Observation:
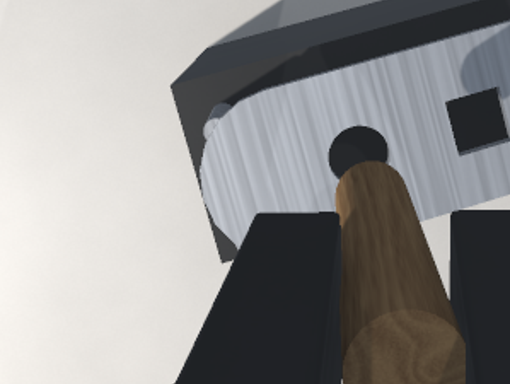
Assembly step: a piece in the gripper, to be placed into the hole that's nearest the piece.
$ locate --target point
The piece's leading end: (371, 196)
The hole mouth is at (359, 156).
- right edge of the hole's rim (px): (390, 155)
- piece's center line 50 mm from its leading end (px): (401, 342)
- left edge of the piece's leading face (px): (335, 197)
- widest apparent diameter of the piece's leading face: 73 px
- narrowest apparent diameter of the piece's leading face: 71 px
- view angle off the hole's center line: 14 degrees
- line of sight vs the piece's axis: 16 degrees
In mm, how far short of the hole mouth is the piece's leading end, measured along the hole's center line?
Hard to tell when looking along the axis: probably 16 to 33 mm. A side view would settle it.
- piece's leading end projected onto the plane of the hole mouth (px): (354, 155)
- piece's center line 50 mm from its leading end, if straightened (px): (432, 338)
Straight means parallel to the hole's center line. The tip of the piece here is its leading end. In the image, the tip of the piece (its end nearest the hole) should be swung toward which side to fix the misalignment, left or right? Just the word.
left
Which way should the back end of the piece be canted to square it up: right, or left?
It should be canted right.
